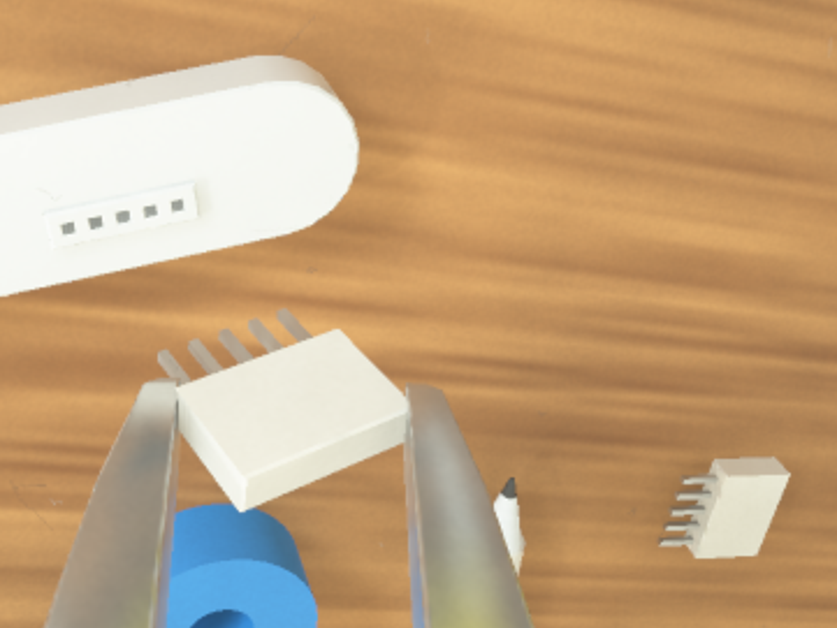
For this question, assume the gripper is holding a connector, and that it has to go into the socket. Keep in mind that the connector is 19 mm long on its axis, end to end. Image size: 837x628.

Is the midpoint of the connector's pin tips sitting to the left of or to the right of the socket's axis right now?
Right
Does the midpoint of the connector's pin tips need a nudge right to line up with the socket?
No
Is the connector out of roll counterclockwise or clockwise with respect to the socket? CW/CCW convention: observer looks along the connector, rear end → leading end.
Clockwise
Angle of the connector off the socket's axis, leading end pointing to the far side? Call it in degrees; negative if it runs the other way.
-10
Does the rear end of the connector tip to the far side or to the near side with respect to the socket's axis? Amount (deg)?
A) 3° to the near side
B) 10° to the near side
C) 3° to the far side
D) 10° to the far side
D
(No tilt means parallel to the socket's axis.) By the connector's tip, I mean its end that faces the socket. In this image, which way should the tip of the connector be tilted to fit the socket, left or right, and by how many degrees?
Right, 17 degrees
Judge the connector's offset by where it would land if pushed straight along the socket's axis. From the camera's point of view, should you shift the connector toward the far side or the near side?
The far side
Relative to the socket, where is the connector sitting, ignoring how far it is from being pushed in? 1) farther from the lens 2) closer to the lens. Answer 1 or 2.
2
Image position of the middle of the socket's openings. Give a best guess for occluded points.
(123, 217)
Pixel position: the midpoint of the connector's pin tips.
(223, 333)
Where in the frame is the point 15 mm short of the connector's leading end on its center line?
(303, 427)
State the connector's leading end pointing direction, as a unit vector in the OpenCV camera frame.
[-0.51, -0.47, 0.72]
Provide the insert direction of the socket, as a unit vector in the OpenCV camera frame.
[-0.21, -0.44, 0.88]
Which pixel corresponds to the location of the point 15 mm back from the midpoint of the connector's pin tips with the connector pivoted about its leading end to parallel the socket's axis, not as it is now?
(255, 428)
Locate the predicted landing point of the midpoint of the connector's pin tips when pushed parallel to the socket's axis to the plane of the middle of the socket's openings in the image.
(173, 184)
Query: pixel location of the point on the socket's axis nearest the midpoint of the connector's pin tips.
(162, 373)
